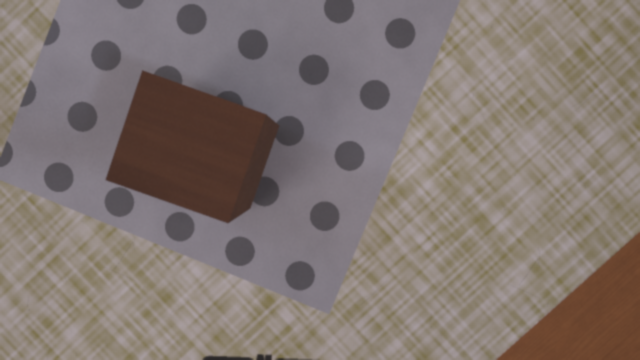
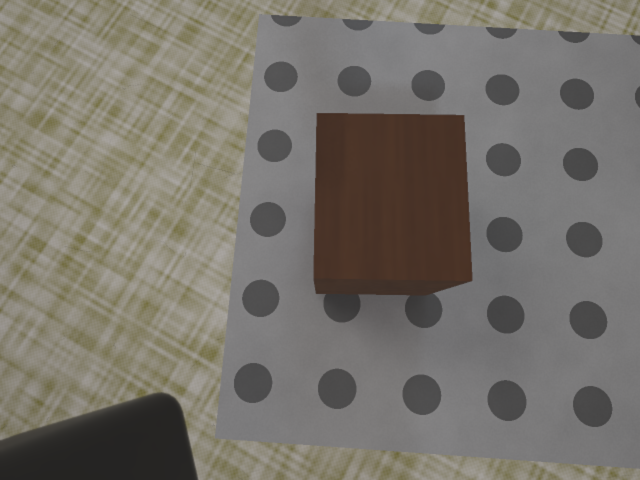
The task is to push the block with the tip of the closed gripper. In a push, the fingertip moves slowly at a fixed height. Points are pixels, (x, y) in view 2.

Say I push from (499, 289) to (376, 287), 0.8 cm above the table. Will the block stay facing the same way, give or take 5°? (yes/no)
no
